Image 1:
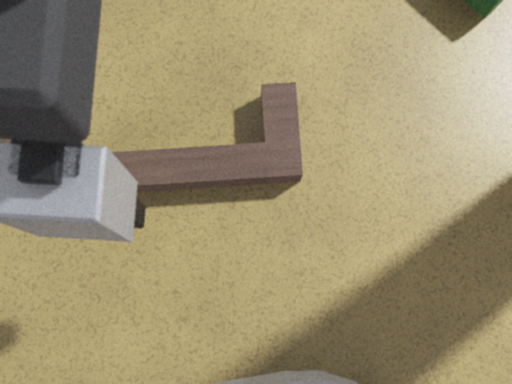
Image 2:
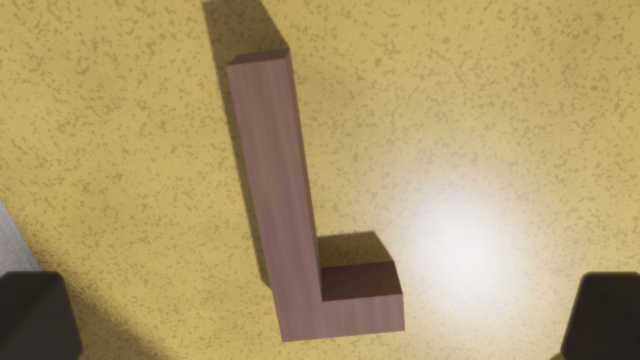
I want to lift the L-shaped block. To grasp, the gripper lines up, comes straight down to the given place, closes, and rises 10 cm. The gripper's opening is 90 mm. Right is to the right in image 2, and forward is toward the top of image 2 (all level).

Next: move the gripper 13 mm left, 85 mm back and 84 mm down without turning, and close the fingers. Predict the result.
A finger catches its edge, and pushes it aside.

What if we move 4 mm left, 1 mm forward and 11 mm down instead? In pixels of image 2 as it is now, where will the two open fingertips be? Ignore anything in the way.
(80, 275) and (522, 275)

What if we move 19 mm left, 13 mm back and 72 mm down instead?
(132, 199) and (395, 199)
